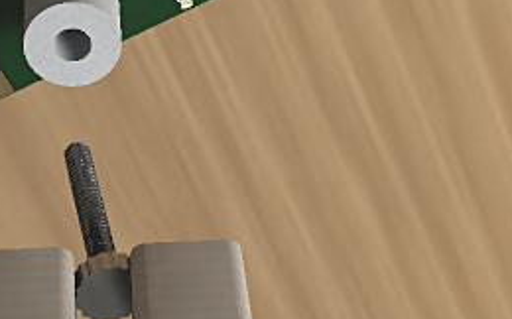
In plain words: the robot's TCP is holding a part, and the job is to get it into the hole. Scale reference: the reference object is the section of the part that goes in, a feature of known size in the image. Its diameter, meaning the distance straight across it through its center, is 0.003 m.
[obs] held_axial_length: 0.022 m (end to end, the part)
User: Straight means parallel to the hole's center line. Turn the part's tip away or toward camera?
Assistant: away
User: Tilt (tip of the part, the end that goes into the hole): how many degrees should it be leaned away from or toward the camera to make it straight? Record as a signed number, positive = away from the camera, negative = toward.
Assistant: 4°
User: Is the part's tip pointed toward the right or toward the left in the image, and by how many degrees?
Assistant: Toward the left, 8°
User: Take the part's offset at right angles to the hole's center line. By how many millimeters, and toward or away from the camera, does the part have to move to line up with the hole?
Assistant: 7.4 mm toward the camera.
